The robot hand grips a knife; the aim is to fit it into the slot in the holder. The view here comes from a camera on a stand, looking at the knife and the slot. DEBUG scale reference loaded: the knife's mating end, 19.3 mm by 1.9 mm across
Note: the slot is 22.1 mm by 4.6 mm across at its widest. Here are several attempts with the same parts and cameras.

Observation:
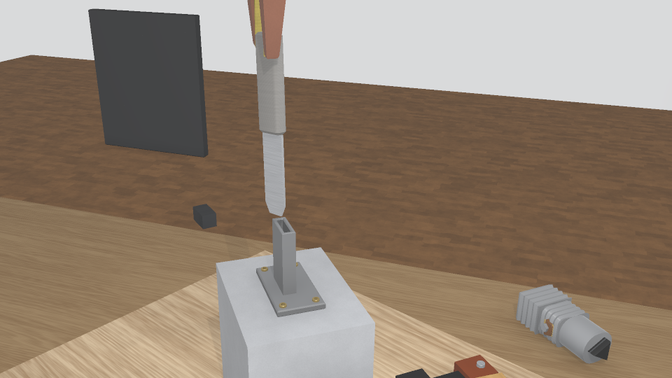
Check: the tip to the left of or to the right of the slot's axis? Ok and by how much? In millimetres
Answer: left, 5 mm

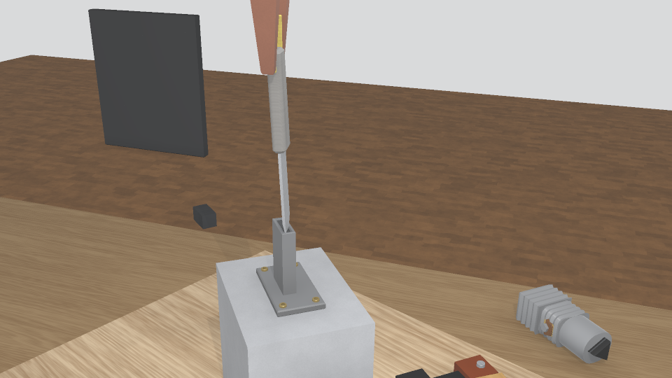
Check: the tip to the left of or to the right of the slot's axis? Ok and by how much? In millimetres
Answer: right, 2 mm

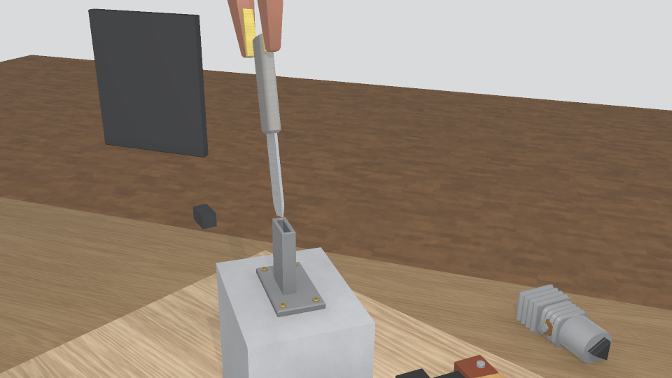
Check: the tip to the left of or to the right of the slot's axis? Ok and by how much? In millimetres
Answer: left, 3 mm

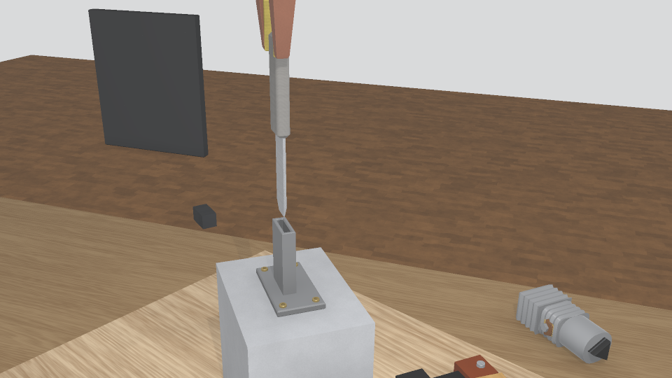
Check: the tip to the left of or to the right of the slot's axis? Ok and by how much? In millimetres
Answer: left, 1 mm

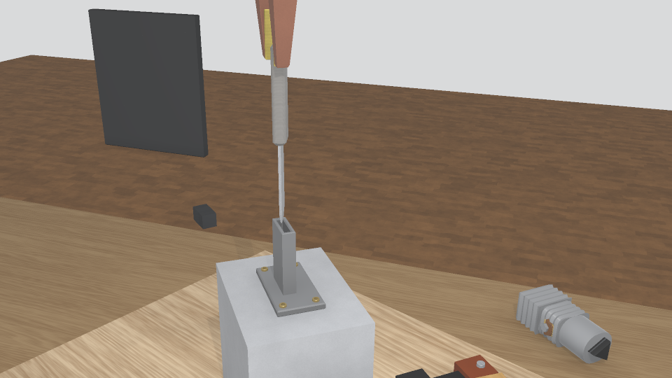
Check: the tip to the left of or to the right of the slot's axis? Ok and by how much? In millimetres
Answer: left, 1 mm

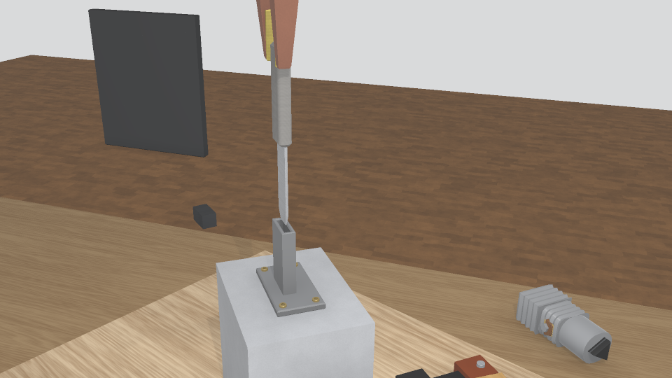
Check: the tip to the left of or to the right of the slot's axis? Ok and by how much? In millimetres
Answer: 0 mm

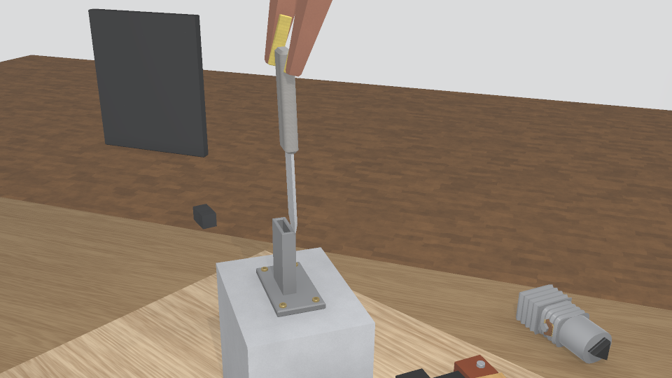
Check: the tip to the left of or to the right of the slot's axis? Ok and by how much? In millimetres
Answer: right, 7 mm

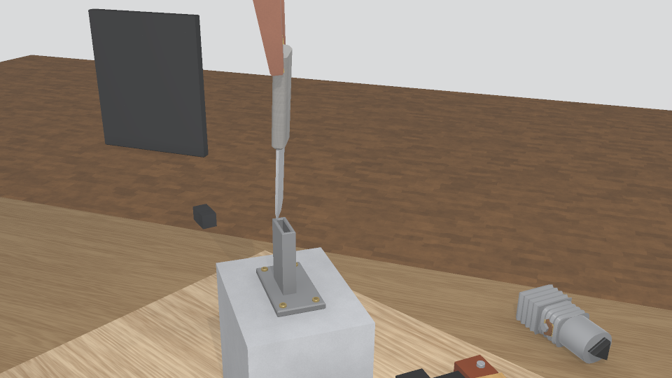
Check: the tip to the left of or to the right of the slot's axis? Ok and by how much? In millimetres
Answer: left, 3 mm
